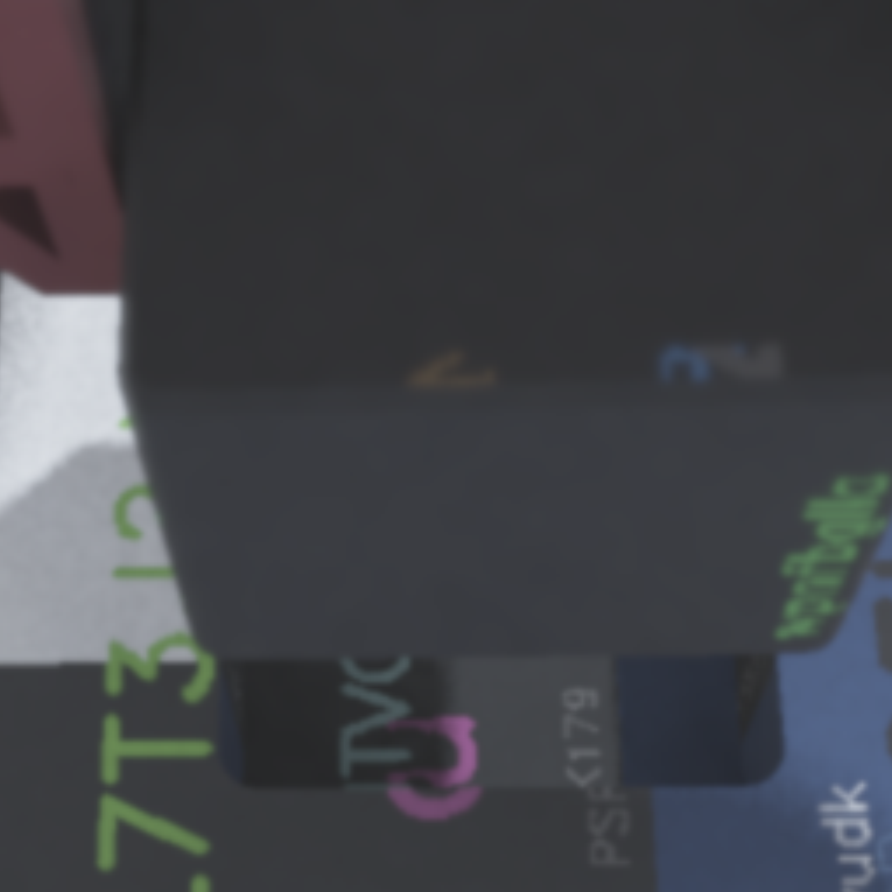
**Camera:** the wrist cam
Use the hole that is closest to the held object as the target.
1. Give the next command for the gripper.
It's lined up and straight, so slide it straight in.

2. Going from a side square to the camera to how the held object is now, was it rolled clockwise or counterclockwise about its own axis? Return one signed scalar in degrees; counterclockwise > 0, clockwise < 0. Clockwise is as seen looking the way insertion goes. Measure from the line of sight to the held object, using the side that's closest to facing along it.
5
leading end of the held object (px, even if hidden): (501, 374)
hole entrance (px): (491, 527)
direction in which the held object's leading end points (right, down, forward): [0.09, 0.39, 0.92]
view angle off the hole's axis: 23°
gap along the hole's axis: 19.4 mm
